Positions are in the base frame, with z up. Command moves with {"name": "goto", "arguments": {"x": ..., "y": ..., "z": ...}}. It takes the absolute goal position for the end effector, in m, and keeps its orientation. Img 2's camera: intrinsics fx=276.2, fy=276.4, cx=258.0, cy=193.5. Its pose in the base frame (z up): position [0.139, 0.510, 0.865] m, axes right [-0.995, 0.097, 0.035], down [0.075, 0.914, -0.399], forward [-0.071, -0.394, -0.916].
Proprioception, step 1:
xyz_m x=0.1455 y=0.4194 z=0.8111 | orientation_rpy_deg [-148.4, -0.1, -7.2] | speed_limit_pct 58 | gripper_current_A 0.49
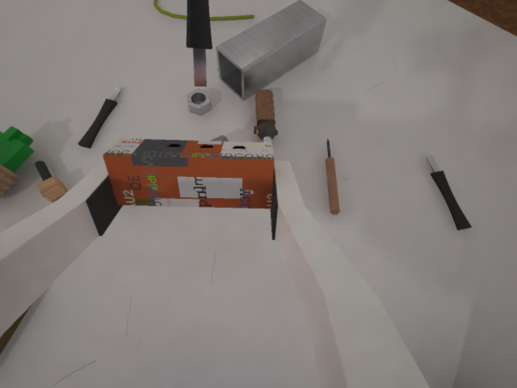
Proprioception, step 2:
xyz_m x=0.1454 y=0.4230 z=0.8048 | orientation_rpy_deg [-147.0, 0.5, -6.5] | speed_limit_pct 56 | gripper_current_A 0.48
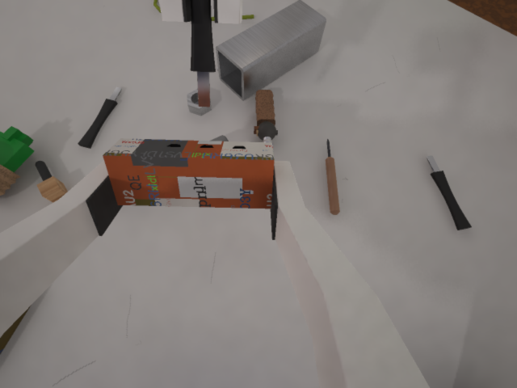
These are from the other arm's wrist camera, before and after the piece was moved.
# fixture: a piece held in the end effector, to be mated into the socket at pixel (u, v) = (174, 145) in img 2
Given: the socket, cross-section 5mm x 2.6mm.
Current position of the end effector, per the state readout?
x=0.1454 y=0.4230 z=0.8048
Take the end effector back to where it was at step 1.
{"name": "goto", "arguments": {"x": 0.1455, "y": 0.4194, "z": 0.8111}}
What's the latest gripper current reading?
0.48 A
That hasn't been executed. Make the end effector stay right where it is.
{"name": "goto", "arguments": {"x": 0.1454, "y": 0.4230, "z": 0.8048}}
